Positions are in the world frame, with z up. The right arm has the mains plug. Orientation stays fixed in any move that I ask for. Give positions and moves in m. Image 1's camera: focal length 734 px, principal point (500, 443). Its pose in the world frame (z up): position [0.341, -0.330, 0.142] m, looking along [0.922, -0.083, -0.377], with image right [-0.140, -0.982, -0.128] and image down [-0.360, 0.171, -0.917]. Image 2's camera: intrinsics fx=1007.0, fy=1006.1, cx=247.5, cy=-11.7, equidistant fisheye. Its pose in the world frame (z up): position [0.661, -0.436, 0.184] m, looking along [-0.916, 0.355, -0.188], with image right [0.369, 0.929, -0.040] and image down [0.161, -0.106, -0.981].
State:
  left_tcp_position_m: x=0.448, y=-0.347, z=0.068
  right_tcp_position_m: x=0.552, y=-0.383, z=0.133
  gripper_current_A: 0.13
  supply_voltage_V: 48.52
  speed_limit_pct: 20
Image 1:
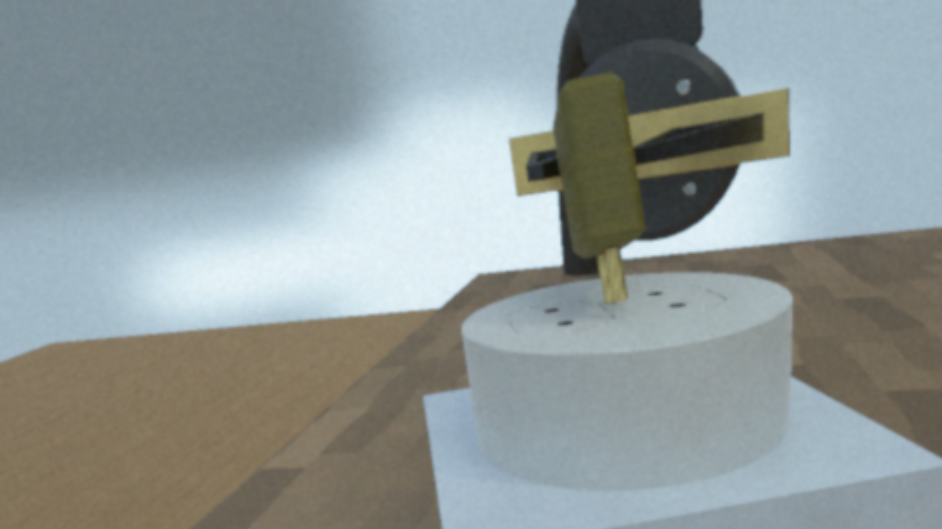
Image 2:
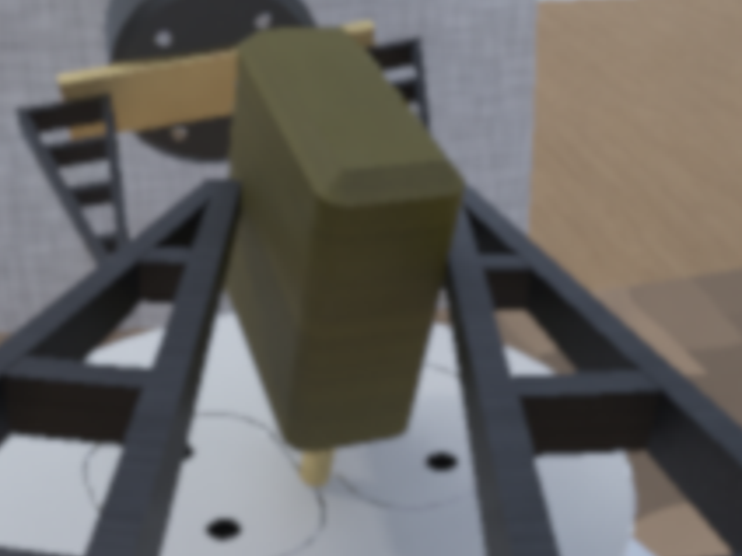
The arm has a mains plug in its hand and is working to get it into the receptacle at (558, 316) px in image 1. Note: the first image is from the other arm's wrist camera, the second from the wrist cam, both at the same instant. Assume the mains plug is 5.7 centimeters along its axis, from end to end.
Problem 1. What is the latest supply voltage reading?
48.52 V
